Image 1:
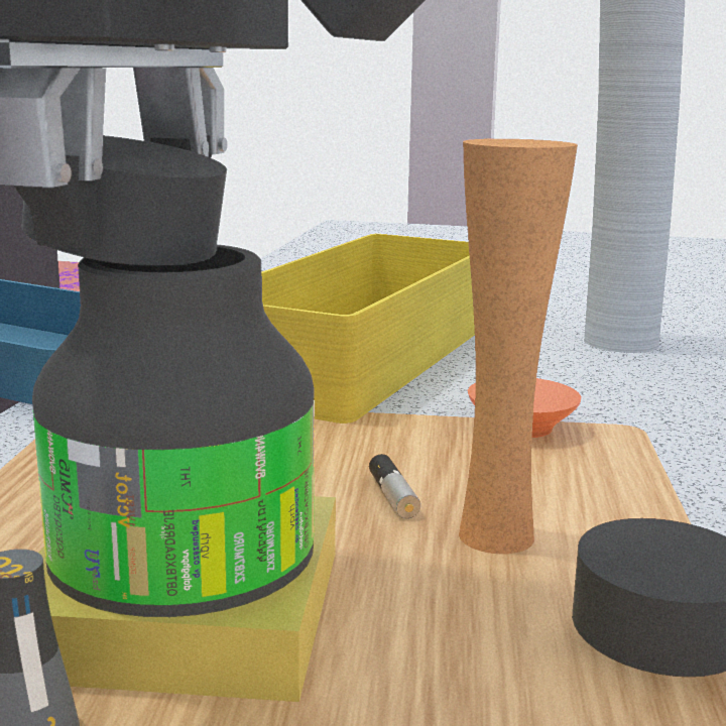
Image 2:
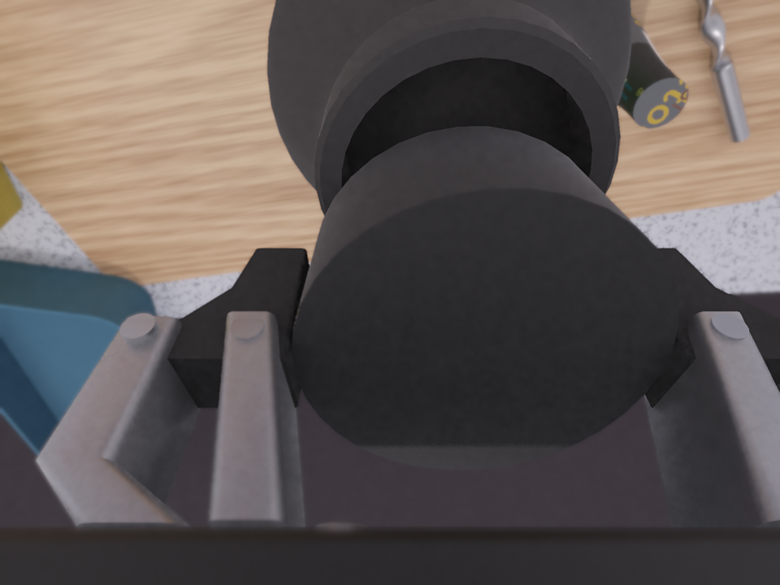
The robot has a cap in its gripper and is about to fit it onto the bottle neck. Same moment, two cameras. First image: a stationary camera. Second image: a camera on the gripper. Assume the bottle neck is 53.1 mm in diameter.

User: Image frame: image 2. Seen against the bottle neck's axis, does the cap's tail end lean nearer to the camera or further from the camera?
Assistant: nearer
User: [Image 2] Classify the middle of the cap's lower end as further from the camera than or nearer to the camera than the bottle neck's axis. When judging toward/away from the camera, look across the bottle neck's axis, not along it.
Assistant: further
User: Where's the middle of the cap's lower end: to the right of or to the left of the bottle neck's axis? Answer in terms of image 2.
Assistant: left
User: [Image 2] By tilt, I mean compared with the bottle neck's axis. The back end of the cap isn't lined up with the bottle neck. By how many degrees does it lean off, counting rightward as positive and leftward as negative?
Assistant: +3°
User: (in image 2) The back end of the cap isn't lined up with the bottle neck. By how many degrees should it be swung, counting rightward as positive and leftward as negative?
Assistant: -3°
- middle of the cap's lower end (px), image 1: (121, 237)
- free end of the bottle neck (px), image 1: (171, 257)
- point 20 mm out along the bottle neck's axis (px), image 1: (168, 189)
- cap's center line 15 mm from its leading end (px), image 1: (126, 188)
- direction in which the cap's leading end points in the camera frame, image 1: [-0.18, 0.93, 0.33]
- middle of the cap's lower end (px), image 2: (457, 272)
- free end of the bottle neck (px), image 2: (463, 189)
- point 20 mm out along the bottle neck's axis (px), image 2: (479, 265)
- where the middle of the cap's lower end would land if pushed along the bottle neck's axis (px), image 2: (455, 256)
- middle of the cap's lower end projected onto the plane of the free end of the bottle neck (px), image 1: (122, 254)
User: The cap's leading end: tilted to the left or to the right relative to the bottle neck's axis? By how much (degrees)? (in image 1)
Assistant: left, 9°
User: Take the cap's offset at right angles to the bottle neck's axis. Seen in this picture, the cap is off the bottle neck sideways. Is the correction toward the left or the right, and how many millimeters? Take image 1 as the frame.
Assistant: Toward the right, 14.1 mm
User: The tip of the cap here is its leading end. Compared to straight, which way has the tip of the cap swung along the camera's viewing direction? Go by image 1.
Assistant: Away from the camera
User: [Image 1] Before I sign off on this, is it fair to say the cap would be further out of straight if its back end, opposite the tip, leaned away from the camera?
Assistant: No
